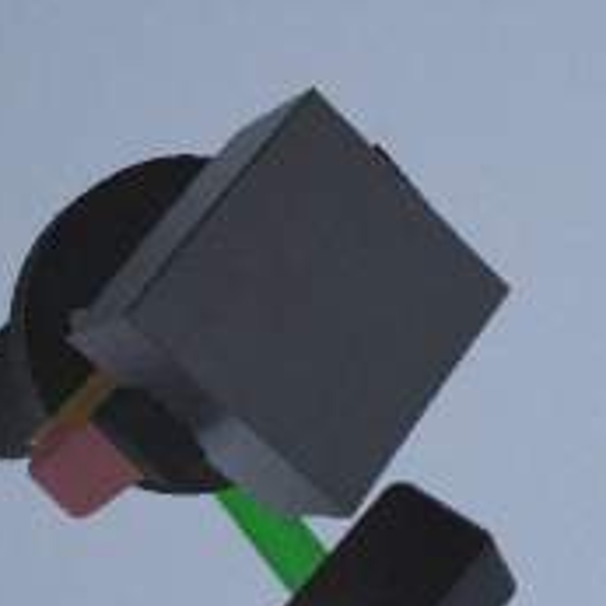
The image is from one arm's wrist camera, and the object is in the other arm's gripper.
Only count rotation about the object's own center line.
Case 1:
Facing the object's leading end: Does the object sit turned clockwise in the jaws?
no

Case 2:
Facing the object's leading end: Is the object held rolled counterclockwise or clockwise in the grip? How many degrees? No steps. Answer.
counterclockwise, 5 deg

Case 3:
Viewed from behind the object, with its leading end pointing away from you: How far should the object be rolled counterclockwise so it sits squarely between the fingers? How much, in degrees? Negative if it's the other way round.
5

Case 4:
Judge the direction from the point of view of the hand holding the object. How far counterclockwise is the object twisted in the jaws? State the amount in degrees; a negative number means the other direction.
-5
